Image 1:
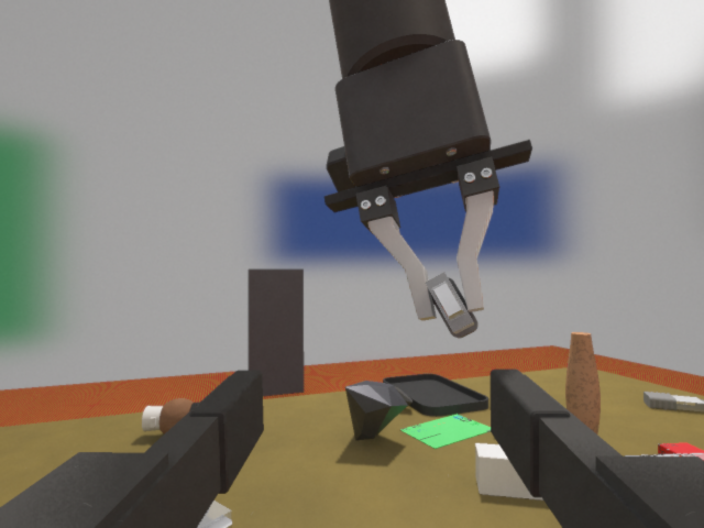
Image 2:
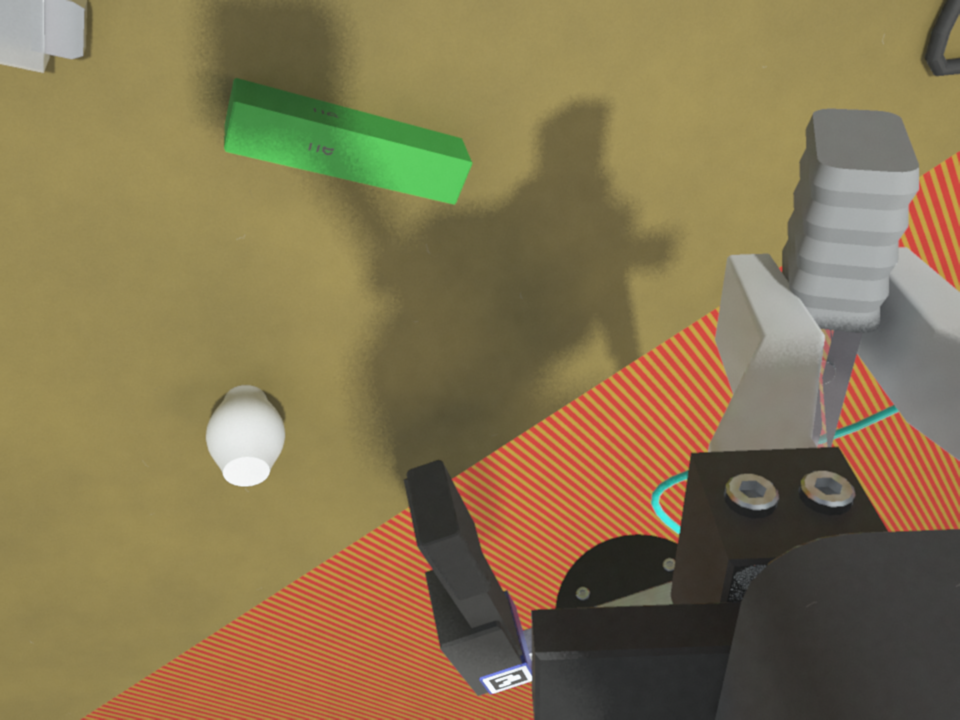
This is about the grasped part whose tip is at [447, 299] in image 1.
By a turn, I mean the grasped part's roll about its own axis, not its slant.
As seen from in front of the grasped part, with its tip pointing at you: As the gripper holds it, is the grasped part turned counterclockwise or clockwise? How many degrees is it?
counterclockwise, 17.8 degrees
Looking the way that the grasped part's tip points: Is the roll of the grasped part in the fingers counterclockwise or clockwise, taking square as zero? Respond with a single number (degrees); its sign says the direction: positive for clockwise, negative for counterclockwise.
17.8
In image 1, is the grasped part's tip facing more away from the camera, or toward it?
toward
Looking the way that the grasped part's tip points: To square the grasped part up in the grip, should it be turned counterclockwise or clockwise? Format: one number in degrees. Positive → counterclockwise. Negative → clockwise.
17.8
